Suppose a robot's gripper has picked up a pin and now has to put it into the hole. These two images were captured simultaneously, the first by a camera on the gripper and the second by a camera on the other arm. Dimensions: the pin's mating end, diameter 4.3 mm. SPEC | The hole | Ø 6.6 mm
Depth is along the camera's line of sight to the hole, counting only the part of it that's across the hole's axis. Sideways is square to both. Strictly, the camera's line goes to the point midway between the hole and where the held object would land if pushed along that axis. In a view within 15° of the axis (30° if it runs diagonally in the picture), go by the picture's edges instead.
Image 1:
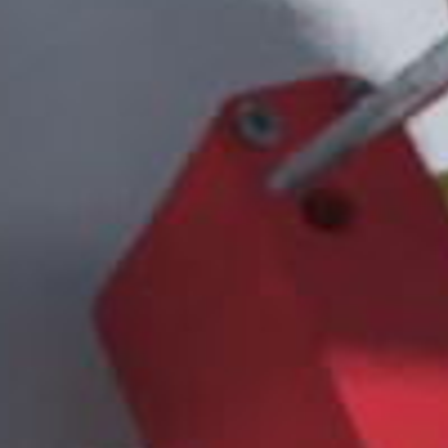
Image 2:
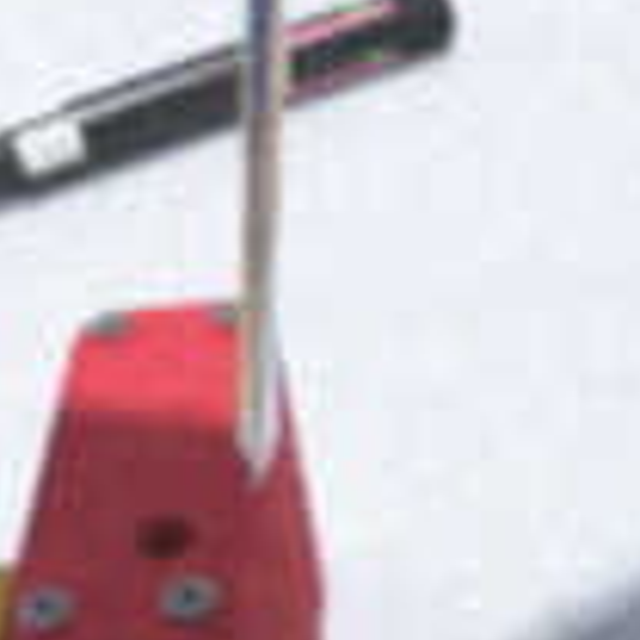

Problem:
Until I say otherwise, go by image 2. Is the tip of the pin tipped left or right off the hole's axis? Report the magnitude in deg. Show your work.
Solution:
Tip at (254, 487)
50 mm back along its center line: (264, 34)
If it were straight, that would be at (167, 83)
The difference has a component of 112.8 px right
At about 10.14 px/mm, that's 112.8 / 10.14 = 11.1 mm
Its back end leans asin(11.1 / 50) = 13° that way, so its tip points left
=> Left, 13 degrees
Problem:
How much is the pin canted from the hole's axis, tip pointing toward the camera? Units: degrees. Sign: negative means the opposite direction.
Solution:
+13
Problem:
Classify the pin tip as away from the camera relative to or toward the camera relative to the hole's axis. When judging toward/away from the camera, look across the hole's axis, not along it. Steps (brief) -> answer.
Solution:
Image 2: tip at (254, 487), hole at (165, 536)
Image 1: tip at (269, 195), hole at (325, 205)
Let g be the gap along the axis, d the offset away from image 2's camera, and s the offset to the right in image 2
s ≈ 11.1 mm
In image 2 it looks 2.7 mm out along the axis: 0.77 g + 0.64 d - 0.02 s = 2.7
In image 1 it looks -5.8 mm across the axis (right is positive): 0.96 d - 0.28 s = -5.8
Solving: g = 6.1 mm, d = -2.8 mm
=> Toward
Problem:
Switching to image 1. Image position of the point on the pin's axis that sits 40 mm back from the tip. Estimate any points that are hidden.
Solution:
(421, 83)
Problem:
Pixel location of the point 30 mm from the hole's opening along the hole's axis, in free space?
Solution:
(439, 53)
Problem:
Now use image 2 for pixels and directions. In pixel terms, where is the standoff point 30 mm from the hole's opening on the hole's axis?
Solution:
(108, 319)
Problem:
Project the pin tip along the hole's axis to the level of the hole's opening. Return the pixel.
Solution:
(263, 529)
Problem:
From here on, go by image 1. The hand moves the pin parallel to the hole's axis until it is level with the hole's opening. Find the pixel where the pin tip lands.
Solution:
(249, 223)
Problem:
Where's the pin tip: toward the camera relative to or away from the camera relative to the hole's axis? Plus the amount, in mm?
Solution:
Toward, 9.7 mm
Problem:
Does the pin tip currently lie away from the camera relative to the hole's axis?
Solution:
No
